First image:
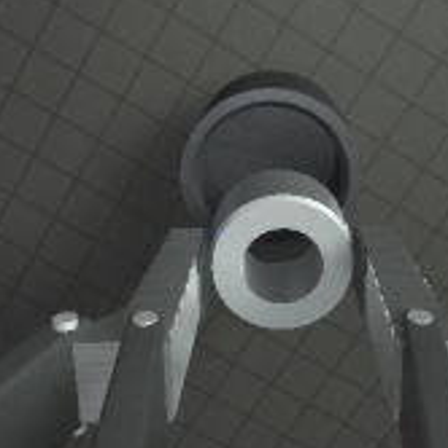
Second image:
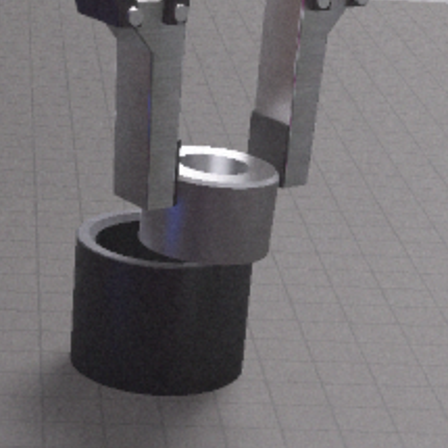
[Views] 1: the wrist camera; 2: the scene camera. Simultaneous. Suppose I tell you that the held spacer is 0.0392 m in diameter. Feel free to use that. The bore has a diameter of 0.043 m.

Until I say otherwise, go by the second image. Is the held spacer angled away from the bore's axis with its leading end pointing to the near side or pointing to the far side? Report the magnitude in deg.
1.2 degrees to the near side
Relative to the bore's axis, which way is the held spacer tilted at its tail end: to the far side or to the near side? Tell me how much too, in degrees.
1.2 degrees to the far side
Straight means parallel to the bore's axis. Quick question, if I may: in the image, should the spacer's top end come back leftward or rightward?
It should come back 2.5° leftward.
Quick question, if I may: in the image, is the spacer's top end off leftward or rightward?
It is off 2.5° rightward.
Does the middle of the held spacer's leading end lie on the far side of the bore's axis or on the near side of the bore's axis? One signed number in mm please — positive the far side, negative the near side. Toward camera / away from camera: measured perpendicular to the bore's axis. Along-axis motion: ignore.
-11.1
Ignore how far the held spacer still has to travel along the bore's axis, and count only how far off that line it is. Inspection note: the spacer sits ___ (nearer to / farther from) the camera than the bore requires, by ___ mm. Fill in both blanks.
Nearer to, 11.1 mm
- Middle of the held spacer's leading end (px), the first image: [278, 232]
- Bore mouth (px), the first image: [270, 178]
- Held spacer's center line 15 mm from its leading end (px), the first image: [280, 252]
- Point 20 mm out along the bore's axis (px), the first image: [269, 199]
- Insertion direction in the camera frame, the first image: [0.01, -0.25, 0.97]
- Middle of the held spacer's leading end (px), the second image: [203, 243]
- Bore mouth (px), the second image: [165, 236]
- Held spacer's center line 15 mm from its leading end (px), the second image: [209, 194]
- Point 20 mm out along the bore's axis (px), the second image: [170, 173]
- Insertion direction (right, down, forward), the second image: [-0.07, 0.89, 0.46]
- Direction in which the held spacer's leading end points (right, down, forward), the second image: [-0.11, 0.89, 0.44]
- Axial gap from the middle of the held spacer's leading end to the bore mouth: 2.7 mm
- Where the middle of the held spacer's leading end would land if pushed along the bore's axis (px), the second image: [202, 251]
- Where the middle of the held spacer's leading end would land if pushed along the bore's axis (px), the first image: [278, 229]
